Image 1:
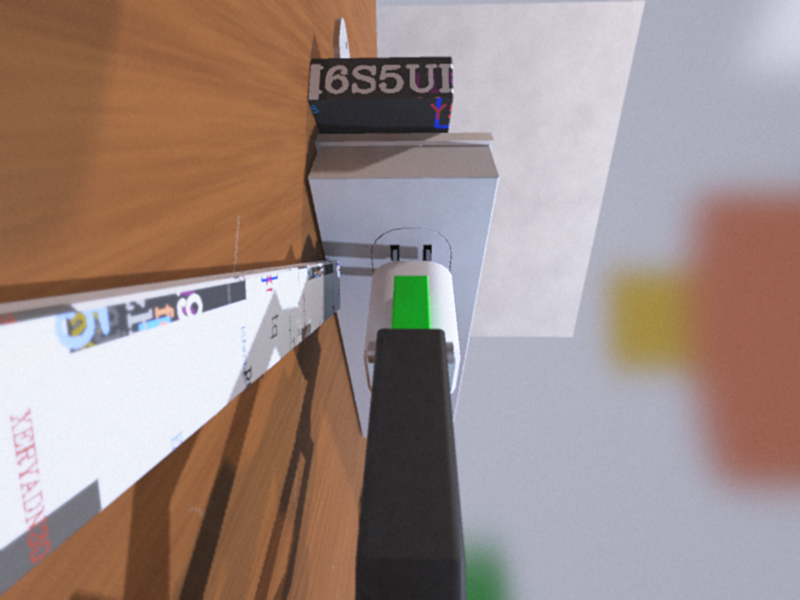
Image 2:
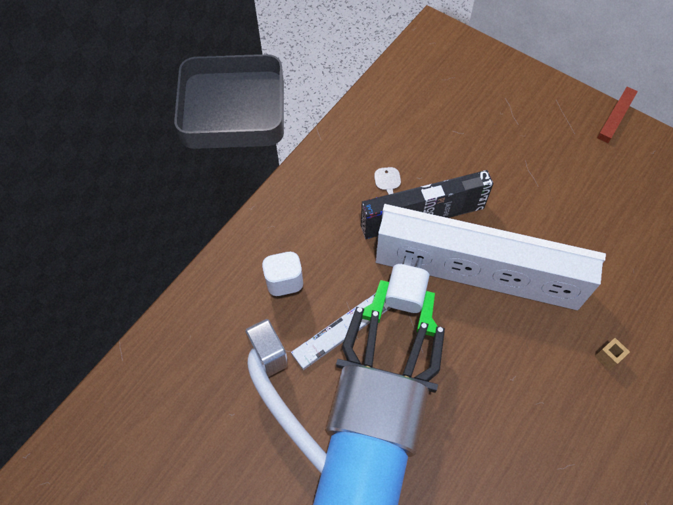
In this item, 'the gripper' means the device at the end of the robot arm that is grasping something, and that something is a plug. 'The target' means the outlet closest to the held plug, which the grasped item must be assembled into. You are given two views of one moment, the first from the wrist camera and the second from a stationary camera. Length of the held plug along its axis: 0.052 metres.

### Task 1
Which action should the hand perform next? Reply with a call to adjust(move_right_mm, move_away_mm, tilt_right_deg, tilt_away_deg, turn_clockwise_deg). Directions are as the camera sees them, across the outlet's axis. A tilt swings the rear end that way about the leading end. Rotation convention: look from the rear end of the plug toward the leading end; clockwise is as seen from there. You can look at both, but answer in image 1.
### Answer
adjust(-0.2, -0.4, 0, 0, 0)
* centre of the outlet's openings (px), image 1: [411, 262]
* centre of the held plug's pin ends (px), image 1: [411, 265]
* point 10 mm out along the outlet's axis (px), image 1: [410, 279]
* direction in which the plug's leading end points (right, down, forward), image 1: [0.02, -0.72, 0.69]
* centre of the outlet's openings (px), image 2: [414, 256]
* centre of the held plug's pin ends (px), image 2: [414, 257]
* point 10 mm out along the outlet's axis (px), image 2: [412, 265]
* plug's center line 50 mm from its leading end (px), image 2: [403, 303]
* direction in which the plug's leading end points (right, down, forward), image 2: [0.26, -0.86, 0.44]
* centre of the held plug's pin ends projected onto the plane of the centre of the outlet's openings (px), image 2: [414, 256]
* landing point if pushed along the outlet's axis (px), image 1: [411, 263]
